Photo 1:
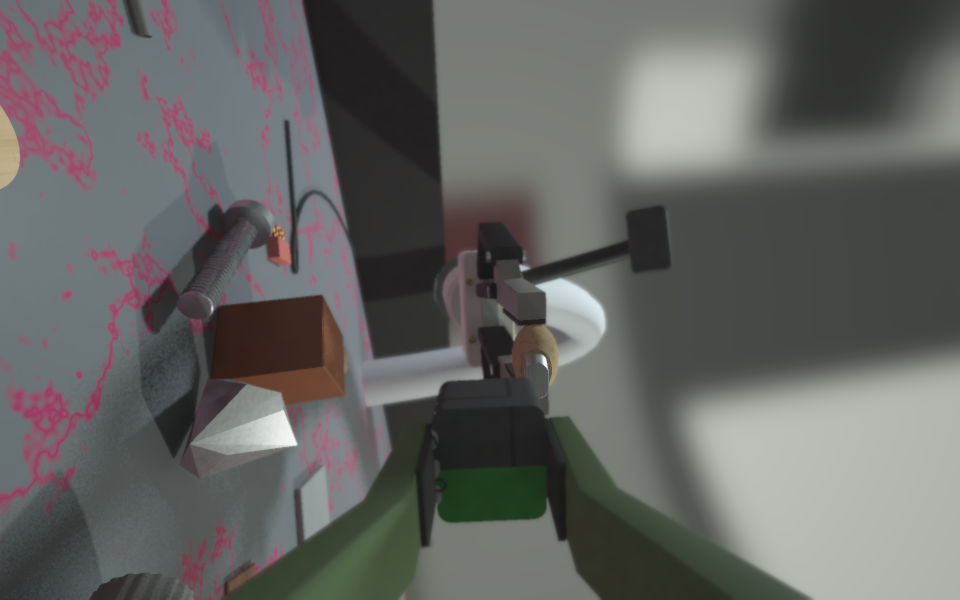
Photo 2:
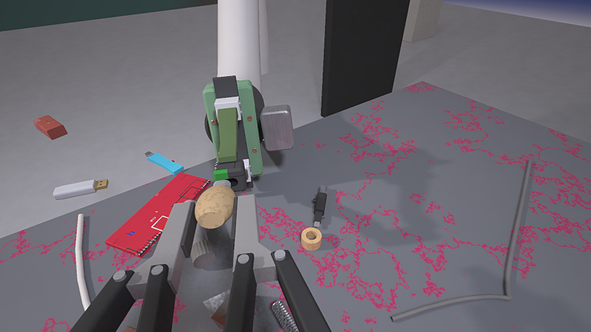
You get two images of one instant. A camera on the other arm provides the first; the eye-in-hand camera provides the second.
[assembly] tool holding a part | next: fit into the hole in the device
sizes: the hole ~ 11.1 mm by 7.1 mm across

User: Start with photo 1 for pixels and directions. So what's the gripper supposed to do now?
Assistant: Swing the part's rear end 5.9 degrees left and 2.7 degrees to the near side, pivoting on its leading end. Move the part 14.0 mm left and 3.3 mm to the near side. Then push it straight in.
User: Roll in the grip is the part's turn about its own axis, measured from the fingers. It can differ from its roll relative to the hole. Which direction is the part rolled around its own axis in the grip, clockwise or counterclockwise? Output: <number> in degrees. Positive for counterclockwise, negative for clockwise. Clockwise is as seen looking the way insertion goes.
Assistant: 0.0
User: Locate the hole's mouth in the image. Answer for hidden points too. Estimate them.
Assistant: (486, 423)
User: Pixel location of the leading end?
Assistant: (536, 380)
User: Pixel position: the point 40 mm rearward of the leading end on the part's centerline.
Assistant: (534, 345)
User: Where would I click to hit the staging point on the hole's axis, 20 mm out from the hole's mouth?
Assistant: (484, 388)
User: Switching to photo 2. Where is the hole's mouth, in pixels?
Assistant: (230, 182)
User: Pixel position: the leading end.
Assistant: (222, 184)
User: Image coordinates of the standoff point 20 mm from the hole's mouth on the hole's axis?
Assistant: (228, 197)
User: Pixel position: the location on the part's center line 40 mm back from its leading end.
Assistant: (211, 218)
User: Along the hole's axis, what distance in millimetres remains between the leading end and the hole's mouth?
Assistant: 26.8 mm
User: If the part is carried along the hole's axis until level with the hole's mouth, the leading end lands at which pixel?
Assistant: (225, 165)
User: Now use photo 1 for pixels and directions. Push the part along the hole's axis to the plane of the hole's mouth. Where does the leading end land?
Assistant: (553, 424)
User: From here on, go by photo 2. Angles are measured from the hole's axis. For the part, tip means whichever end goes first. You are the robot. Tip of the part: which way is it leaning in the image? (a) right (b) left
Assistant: a
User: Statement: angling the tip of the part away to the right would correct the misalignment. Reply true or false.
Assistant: false
